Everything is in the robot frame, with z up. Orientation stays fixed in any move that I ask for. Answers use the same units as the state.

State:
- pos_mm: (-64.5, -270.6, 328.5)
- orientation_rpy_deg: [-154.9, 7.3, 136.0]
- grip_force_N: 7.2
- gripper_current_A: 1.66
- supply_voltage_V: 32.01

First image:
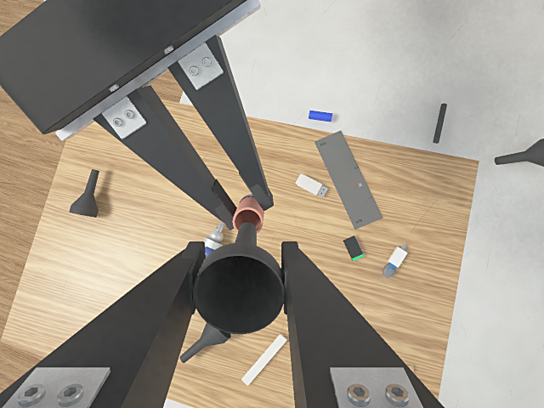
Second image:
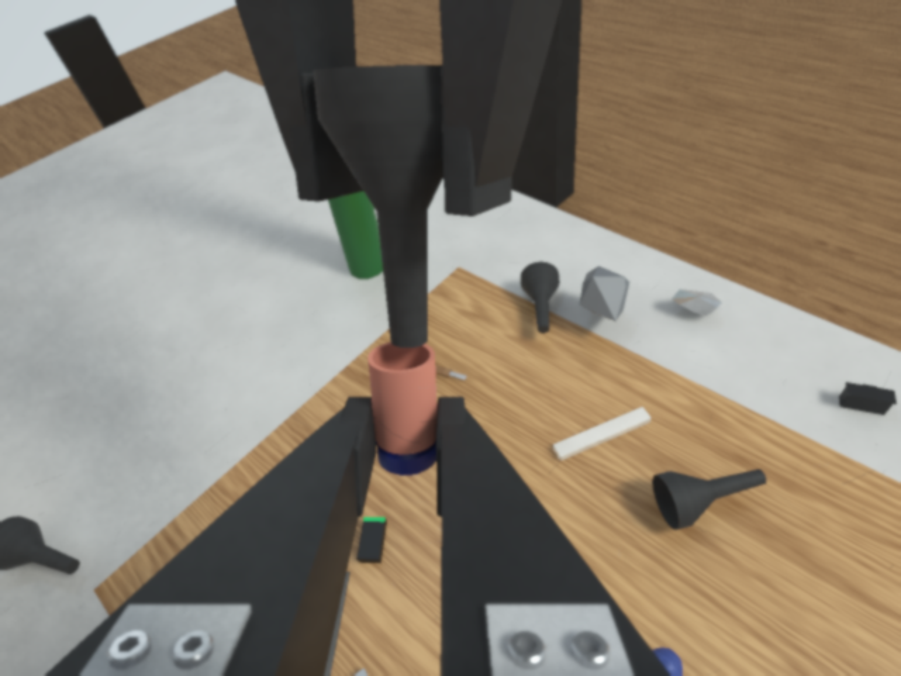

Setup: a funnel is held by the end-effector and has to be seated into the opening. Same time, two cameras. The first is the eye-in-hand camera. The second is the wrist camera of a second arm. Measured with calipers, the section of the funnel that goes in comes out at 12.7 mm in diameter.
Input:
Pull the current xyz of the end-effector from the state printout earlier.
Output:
(-64.5, -270.6, 328.5)
